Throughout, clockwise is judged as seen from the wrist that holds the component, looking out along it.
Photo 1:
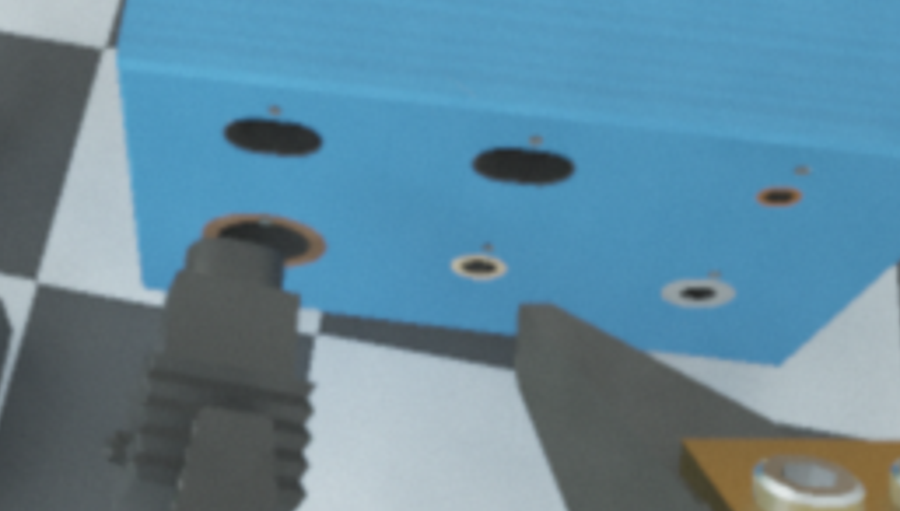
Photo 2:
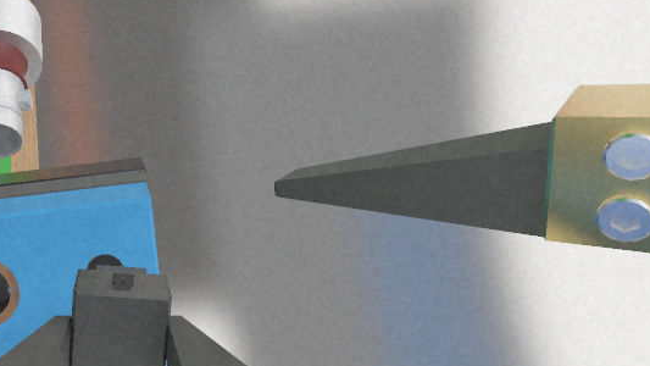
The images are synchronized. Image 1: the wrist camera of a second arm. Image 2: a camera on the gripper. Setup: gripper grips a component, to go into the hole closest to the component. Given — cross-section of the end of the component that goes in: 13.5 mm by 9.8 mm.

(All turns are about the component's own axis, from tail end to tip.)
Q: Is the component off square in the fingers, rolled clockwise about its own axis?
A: Yes
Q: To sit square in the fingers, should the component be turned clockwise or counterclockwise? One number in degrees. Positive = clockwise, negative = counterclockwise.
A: -4
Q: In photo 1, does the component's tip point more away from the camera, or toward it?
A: Away
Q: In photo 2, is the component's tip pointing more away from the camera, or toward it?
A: Away
